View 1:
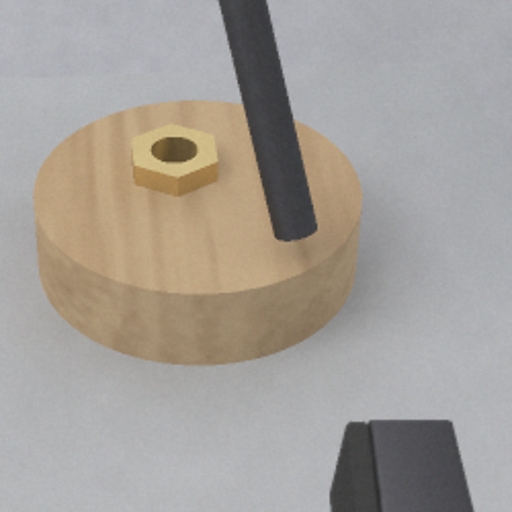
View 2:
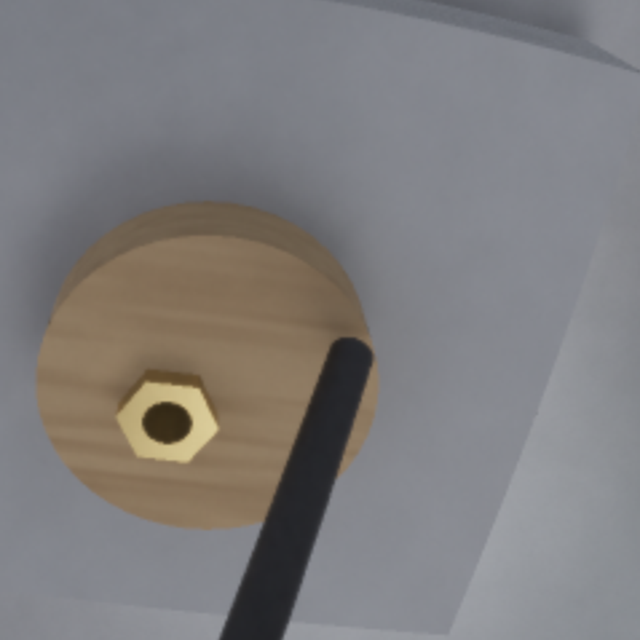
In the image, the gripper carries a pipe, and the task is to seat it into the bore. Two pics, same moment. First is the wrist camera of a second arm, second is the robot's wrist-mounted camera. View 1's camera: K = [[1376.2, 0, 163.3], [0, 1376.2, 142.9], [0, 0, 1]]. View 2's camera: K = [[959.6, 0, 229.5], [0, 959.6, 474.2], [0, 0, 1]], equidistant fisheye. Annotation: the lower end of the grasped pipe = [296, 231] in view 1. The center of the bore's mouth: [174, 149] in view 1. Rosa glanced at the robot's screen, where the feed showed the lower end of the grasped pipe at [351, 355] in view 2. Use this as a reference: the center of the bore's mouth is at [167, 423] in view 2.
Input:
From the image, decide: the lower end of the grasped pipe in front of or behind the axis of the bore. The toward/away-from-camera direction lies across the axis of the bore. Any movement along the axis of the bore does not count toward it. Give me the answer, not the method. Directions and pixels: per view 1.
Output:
In front
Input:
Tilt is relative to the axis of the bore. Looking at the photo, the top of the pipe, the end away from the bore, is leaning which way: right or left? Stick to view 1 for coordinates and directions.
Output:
left
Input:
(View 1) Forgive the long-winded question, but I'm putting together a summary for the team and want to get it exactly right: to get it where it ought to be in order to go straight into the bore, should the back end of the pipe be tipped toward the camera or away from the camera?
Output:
Toward
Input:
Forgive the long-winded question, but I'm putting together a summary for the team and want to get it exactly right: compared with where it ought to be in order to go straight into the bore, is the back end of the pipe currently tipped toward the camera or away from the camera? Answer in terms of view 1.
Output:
Away
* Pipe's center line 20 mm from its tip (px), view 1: [266, 103]
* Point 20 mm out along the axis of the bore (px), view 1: [174, 40]
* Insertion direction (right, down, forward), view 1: [0.01, 0.83, 0.56]
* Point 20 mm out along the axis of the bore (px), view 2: [160, 506]
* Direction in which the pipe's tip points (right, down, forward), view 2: [0.30, -0.69, 0.66]
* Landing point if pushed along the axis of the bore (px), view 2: [350, 351]
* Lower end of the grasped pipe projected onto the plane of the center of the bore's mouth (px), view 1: [295, 238]
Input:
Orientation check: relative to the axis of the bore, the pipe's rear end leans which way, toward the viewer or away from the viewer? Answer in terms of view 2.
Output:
Away
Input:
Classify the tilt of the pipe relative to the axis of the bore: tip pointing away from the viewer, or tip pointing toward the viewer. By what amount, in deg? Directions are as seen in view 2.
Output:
9 degrees toward
